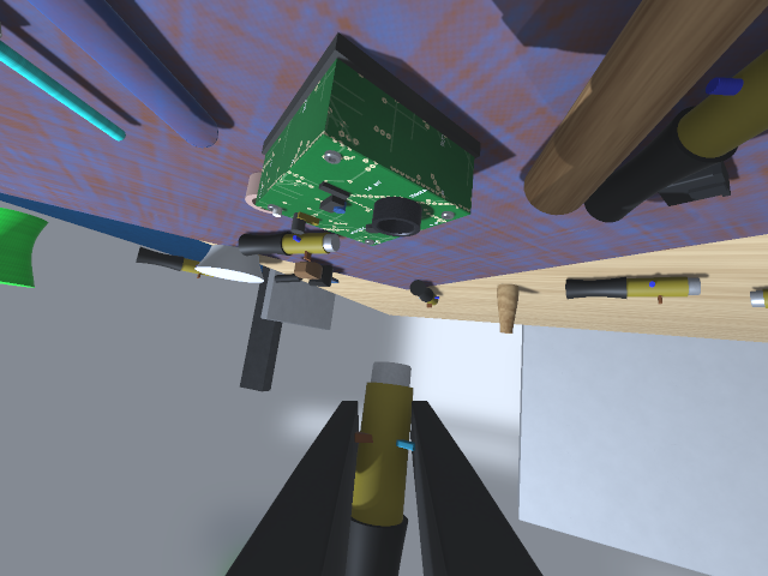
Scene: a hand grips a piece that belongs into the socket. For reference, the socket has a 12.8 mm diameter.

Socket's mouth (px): (395, 227)
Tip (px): (392, 364)
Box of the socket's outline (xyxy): [377, 220, 414, 234]
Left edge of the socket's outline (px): (377, 226)
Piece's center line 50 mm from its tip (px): (371, 560)
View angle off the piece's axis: 83°
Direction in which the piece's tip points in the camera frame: [0.12, -0.93, 0.35]
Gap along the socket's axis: 45.3 mm
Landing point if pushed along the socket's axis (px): (406, 230)
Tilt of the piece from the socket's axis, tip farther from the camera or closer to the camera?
Farther
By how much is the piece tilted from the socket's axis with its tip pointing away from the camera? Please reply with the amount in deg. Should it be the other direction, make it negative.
+9
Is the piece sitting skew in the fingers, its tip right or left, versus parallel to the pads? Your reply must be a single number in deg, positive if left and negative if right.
-7
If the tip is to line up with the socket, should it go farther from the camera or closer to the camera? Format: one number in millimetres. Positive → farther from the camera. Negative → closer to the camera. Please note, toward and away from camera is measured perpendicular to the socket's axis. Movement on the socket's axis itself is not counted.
-1.2
